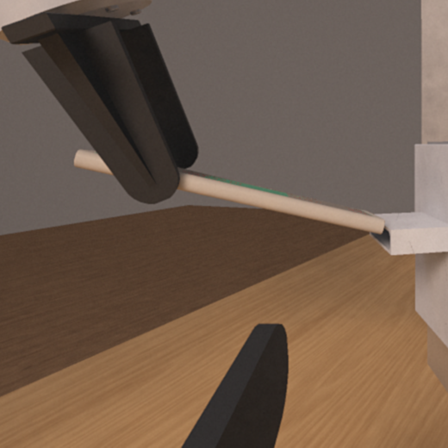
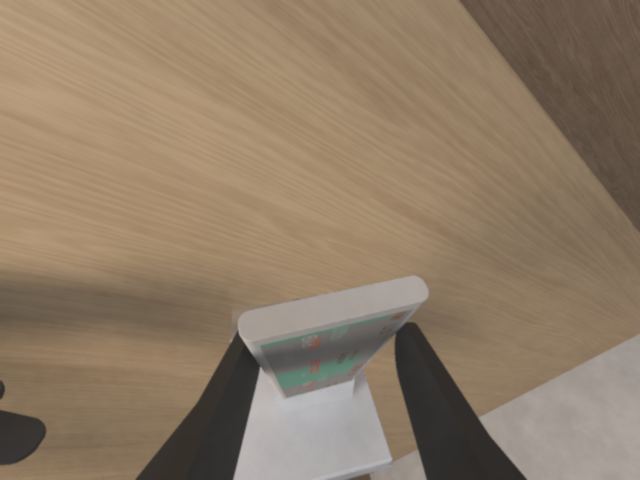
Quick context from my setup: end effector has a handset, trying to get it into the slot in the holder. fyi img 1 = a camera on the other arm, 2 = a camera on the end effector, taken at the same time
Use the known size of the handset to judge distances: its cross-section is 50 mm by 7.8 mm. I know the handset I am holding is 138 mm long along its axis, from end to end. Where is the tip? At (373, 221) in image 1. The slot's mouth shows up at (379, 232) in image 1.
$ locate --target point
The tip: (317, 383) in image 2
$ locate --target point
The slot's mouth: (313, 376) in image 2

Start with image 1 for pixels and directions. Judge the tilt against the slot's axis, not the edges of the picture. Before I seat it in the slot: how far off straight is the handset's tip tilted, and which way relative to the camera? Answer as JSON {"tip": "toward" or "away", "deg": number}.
{"tip": "away", "deg": 2}
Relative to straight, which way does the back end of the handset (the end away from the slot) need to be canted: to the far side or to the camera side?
Far side
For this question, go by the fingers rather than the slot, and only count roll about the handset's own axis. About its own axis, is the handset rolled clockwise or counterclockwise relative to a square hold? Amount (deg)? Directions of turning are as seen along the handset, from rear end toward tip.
Counterclockwise, 15°
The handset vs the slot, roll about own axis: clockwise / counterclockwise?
Counterclockwise
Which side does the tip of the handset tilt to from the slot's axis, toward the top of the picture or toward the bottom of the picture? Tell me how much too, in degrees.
Down, 15°
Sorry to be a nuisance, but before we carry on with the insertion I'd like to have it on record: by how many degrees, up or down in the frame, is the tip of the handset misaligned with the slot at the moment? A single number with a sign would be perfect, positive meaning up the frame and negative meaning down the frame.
-15°
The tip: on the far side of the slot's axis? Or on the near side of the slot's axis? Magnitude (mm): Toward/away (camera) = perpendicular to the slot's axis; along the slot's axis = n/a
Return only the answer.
Far side, 0.4 mm
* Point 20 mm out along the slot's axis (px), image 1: (342, 234)
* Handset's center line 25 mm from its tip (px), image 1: (329, 211)
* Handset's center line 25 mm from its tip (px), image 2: (318, 377)
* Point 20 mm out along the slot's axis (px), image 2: (312, 363)
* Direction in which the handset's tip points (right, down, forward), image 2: [-0.05, 0.56, 0.83]
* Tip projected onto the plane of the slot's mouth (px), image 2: (317, 385)
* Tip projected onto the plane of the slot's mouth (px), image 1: (378, 221)
